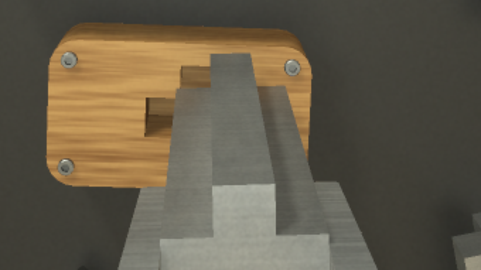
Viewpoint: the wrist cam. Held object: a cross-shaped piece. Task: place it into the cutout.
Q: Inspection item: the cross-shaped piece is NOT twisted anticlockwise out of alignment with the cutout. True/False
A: False
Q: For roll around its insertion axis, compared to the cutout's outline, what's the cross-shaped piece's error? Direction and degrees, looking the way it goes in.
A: Counterclockwise 3.5°
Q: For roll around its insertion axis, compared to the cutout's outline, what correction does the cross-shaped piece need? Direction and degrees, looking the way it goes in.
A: Clockwise 3.5°
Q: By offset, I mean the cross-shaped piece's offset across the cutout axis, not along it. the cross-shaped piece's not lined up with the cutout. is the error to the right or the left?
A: to the right
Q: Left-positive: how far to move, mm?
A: 8.8 mm
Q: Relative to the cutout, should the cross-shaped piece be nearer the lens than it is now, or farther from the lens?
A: Farther
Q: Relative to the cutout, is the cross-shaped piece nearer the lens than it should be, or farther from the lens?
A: Nearer
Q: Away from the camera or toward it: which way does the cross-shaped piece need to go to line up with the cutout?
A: away
